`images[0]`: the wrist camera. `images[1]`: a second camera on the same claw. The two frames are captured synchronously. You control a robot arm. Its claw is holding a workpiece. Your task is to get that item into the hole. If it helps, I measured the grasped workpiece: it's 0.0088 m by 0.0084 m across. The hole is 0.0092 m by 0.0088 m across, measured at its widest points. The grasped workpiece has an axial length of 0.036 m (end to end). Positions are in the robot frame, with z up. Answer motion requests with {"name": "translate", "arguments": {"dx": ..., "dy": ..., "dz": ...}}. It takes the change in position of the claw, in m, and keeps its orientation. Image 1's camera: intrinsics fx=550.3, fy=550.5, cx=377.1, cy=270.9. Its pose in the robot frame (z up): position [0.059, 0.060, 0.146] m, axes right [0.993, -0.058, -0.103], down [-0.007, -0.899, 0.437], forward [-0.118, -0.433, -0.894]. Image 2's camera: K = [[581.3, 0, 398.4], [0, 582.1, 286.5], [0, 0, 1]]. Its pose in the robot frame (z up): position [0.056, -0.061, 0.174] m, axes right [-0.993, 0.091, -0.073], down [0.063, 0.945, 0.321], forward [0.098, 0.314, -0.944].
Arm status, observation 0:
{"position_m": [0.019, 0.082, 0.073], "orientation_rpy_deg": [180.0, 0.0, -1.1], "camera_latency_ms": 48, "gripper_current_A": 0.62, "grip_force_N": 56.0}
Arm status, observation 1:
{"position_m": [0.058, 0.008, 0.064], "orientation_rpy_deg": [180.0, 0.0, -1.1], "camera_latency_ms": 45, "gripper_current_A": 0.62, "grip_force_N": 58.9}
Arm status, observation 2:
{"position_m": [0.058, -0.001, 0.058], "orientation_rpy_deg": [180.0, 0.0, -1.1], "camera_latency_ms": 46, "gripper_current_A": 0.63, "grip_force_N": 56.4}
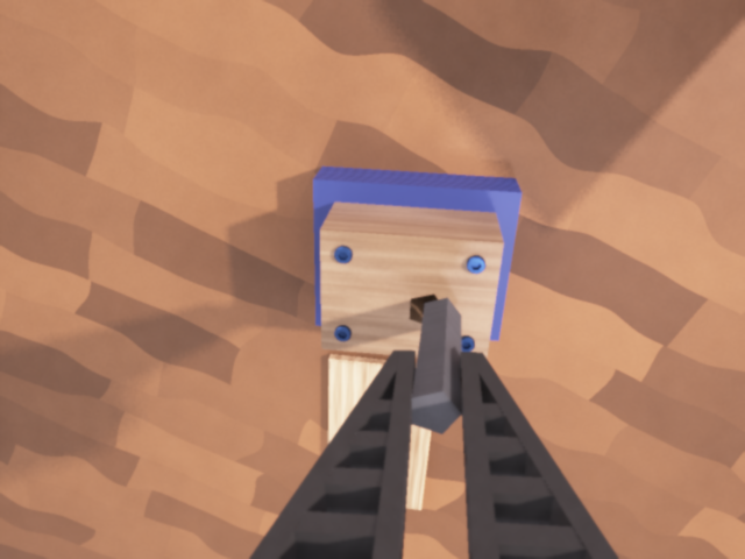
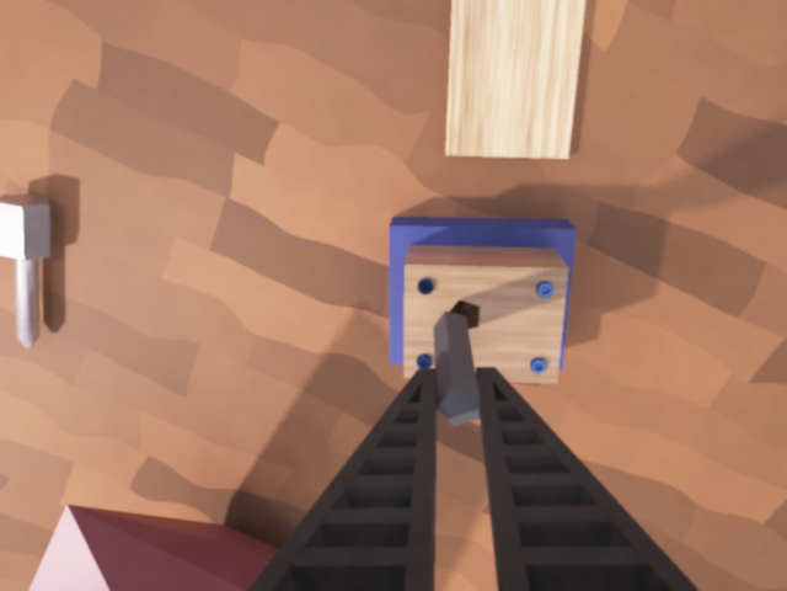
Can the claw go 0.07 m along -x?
{"name": "translate", "arguments": {"dx": -0.070, "dy": 0.000, "dz": 0.000}}
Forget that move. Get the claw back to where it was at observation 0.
{"name": "translate", "arguments": {"dx": -0.039, "dy": 0.083, "dz": 0.015}}
